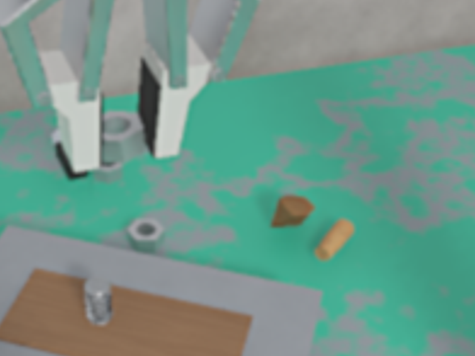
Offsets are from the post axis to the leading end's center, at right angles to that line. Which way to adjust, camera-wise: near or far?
Near.
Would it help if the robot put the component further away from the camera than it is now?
No
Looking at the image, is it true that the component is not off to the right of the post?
No
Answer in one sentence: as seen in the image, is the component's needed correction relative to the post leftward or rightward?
Its needed correction is leftward.
